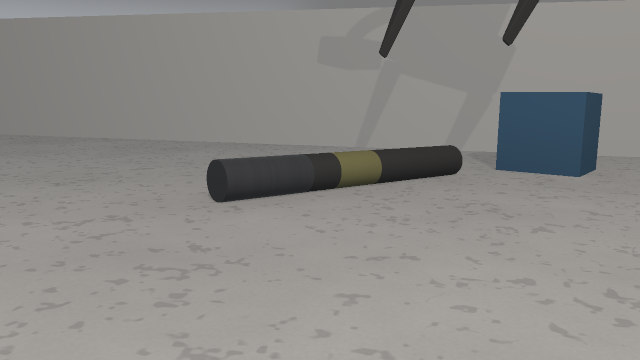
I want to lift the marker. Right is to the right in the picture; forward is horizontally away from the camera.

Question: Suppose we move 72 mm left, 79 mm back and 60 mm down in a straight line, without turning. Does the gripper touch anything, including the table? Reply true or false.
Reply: false
